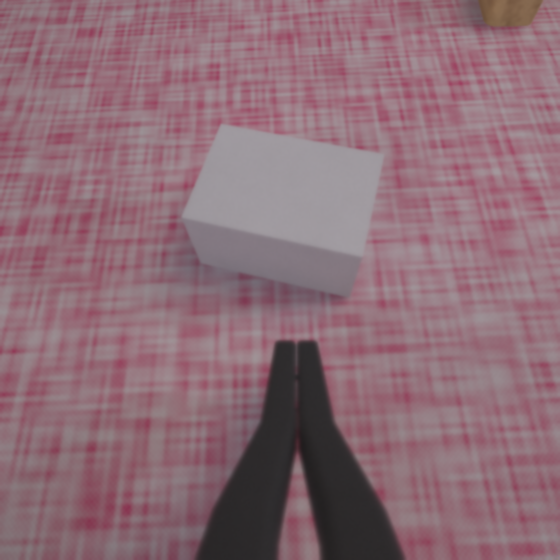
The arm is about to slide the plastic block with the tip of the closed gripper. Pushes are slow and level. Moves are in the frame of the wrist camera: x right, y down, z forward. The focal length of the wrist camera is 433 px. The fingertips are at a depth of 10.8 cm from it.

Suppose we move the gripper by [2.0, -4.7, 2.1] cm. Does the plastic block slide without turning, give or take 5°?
No.

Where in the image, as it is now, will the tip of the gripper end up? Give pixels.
[360, 186]

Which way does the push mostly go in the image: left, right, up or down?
up

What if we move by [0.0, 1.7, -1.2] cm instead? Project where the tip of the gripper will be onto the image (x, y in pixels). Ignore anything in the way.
[298, 442]
